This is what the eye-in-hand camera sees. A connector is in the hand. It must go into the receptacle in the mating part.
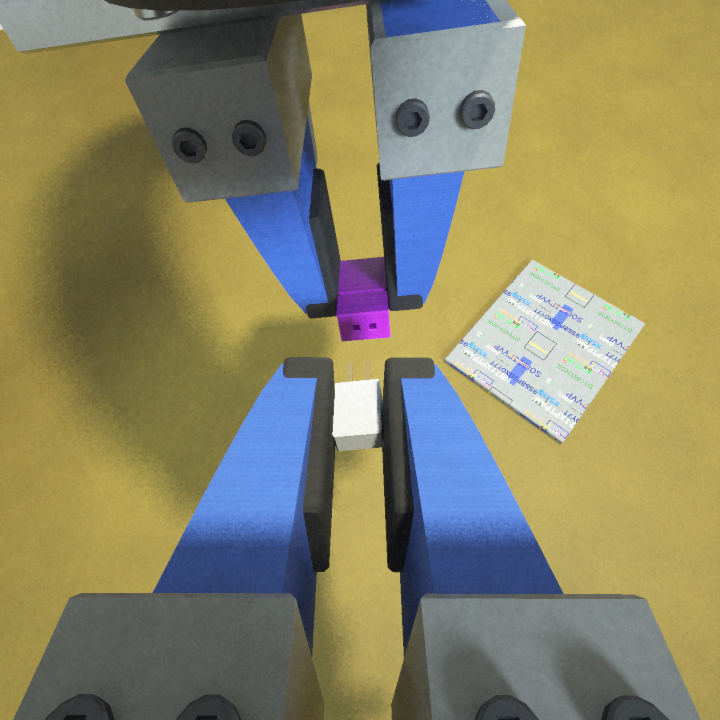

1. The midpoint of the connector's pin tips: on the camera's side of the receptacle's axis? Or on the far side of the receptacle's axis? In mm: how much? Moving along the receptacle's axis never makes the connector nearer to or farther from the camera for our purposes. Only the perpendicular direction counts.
camera's side, 0.4 mm

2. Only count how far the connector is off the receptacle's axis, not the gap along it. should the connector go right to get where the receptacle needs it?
yes

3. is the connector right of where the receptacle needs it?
no

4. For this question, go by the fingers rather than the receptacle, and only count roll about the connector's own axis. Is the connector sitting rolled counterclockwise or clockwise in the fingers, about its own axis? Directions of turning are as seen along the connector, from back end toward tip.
counterclockwise

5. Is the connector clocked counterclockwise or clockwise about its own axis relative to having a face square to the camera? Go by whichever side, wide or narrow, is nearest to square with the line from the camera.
counterclockwise

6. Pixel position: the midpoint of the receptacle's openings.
(364, 327)

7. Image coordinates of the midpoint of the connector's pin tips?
(359, 363)

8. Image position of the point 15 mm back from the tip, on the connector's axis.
(358, 424)

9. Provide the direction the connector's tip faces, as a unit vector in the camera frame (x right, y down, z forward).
[0.00, -0.67, 0.74]

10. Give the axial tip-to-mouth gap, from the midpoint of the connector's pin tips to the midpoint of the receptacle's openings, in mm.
11.8 mm

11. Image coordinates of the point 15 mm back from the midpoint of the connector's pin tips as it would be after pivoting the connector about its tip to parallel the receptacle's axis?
(358, 424)

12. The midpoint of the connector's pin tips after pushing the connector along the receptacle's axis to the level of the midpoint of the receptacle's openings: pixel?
(359, 326)

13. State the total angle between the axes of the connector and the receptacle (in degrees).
0°
